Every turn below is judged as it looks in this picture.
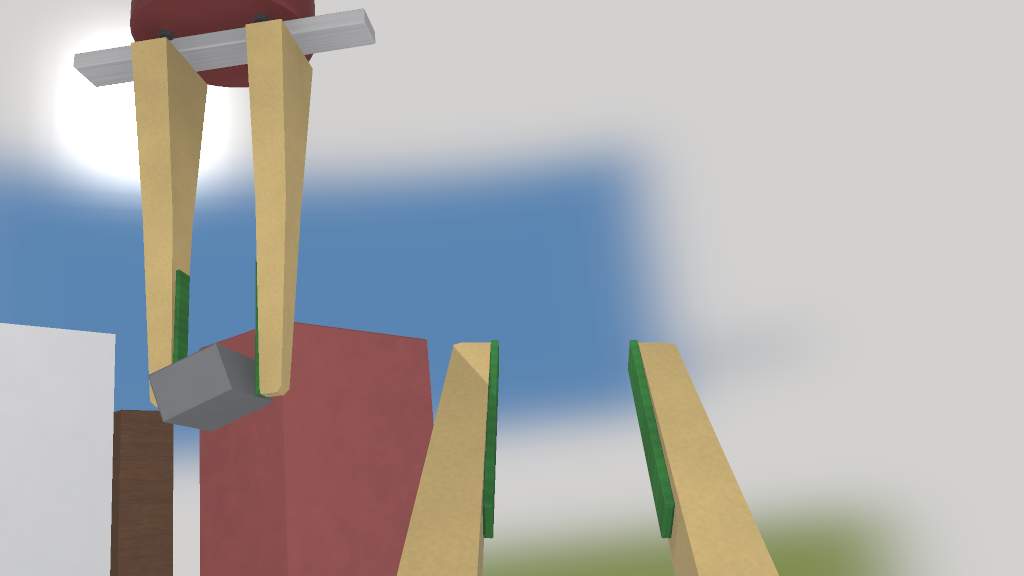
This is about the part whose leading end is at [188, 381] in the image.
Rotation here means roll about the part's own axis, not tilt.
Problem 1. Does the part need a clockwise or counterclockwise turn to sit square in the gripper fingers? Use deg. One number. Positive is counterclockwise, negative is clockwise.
-18.9
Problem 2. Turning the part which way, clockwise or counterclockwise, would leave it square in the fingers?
Clockwise
